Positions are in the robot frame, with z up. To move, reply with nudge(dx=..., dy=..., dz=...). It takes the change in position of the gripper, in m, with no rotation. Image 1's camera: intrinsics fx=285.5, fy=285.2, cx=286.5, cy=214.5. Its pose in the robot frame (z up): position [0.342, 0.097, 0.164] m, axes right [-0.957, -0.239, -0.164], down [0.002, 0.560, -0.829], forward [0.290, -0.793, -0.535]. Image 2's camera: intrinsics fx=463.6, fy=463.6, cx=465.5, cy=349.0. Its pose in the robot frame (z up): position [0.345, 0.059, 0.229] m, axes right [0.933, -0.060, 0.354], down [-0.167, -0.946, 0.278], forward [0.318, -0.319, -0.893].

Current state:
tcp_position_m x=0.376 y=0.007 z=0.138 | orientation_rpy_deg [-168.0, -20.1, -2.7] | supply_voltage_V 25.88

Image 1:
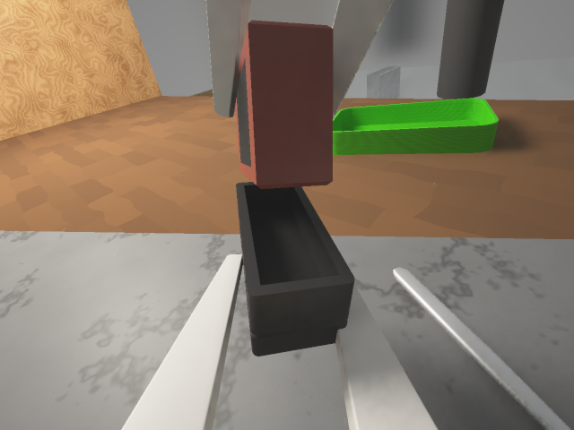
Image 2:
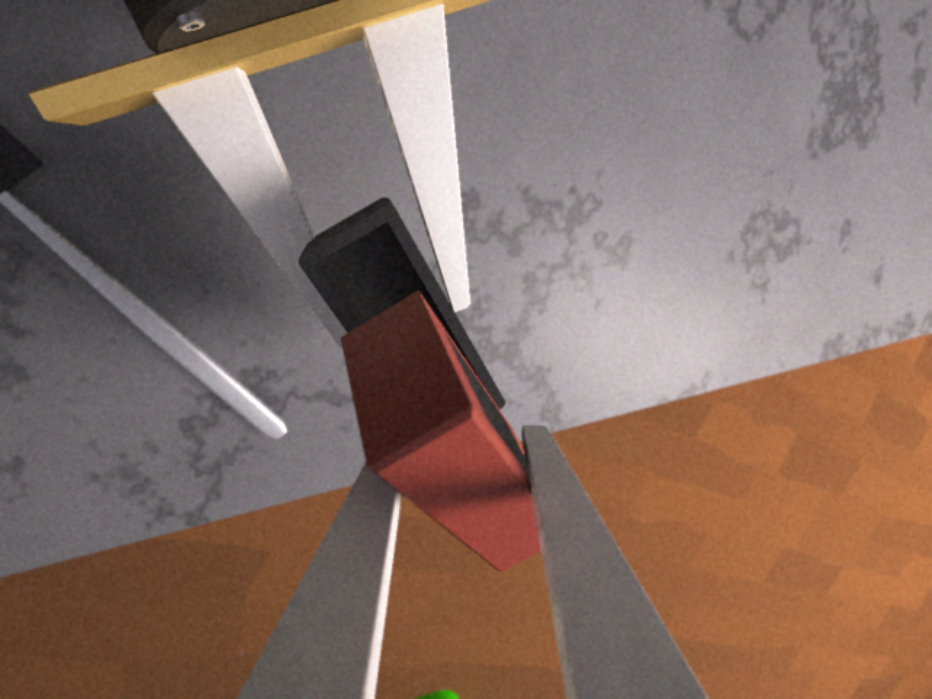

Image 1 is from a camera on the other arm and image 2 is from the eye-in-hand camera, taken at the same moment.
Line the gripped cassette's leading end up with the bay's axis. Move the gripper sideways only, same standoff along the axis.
nudge(dx=-0.005, dy=0.009, dz=0.000)
